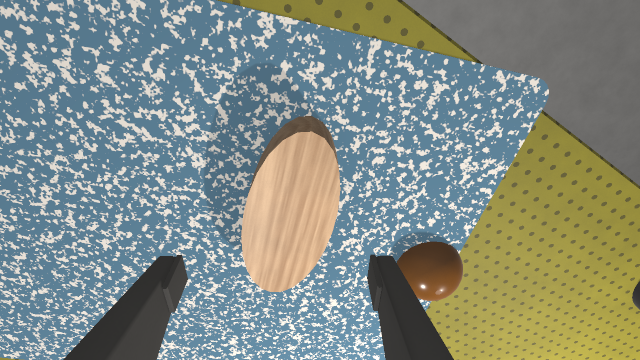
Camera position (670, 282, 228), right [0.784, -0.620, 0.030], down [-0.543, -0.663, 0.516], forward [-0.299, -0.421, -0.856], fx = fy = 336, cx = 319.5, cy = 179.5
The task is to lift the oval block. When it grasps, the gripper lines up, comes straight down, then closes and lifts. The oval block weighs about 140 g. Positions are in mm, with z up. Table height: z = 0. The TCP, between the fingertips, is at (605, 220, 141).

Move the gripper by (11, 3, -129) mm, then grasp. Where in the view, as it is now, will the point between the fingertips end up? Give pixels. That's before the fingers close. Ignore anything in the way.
(301, 115)

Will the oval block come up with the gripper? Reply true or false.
false

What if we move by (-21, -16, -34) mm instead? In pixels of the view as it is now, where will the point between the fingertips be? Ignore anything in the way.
(273, 252)

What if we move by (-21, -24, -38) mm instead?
(283, 256)

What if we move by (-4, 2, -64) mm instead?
(279, 177)

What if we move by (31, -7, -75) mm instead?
(342, 142)
